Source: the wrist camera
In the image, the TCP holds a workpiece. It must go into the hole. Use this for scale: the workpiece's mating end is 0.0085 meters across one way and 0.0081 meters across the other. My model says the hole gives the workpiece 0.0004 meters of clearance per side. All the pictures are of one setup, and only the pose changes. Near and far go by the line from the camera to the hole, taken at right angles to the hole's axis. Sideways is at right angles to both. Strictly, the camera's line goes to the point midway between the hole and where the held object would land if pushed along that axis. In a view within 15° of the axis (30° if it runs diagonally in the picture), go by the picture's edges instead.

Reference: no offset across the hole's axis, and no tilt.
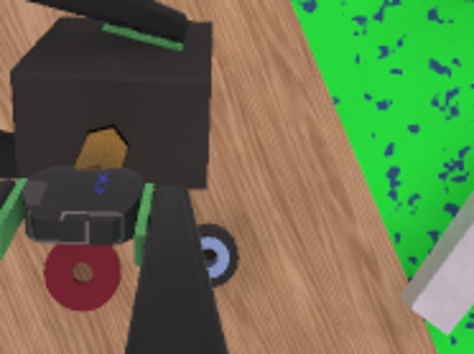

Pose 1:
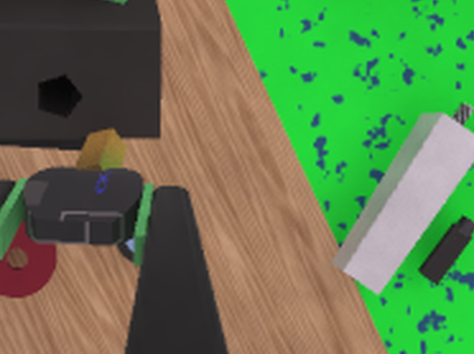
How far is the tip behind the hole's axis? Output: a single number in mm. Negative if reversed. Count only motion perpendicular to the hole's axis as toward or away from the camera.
8.0
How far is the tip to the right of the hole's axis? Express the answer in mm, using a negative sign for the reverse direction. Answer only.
11.4
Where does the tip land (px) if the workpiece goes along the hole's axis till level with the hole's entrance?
(106, 138)
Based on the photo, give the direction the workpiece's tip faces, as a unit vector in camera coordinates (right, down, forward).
[0.03, -0.37, 0.93]

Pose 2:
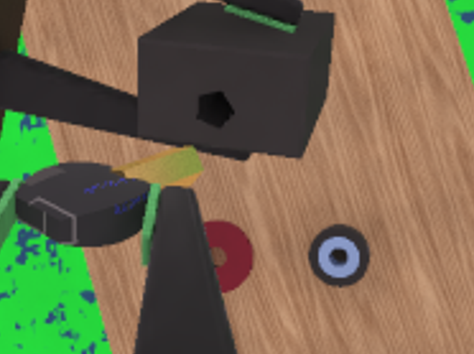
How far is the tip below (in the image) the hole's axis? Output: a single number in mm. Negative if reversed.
2.3
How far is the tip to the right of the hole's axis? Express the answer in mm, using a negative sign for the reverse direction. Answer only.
2.2
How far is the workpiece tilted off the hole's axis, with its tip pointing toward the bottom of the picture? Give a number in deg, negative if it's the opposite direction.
2
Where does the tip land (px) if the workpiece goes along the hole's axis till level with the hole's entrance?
(223, 119)
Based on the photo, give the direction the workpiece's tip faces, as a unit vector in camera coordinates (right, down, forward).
[0.68, -0.23, 0.70]

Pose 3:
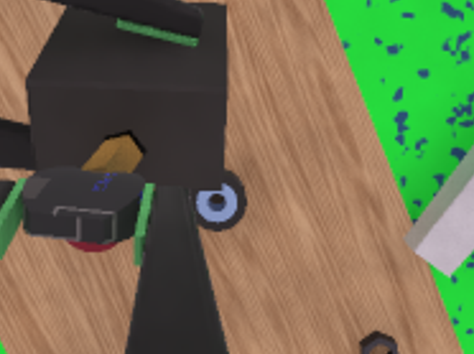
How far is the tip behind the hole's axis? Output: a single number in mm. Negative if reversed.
0.0
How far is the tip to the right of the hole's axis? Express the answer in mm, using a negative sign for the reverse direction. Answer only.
0.1
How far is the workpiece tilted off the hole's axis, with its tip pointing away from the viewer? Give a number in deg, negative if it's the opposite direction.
9
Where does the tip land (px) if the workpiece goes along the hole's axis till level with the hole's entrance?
(123, 150)
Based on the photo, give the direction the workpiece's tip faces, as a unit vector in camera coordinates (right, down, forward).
[0.16, -0.31, 0.94]

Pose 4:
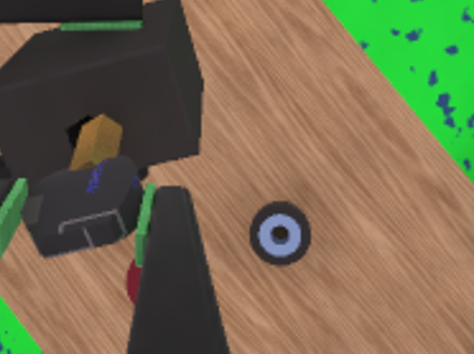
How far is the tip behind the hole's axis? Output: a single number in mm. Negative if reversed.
-2.9
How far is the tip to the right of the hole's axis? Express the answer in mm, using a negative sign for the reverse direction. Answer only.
2.3
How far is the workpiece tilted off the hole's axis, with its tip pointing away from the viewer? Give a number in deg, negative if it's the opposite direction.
-6
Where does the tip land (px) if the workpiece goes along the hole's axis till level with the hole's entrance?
(103, 130)
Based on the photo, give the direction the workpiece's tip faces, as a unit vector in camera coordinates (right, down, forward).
[0.01, -0.49, 0.87]

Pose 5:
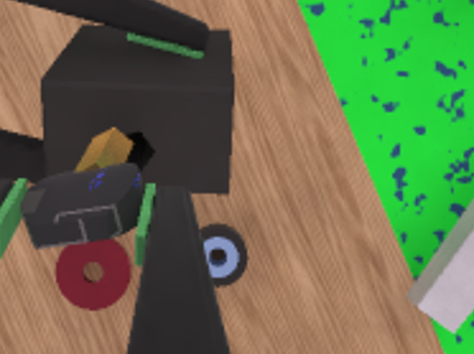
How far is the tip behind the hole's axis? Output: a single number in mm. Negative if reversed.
-2.3
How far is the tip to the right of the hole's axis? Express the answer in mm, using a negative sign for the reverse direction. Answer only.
-4.3
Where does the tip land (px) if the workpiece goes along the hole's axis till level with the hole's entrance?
(116, 136)
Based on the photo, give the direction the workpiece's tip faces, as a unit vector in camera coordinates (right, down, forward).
[0.09, -0.37, 0.92]
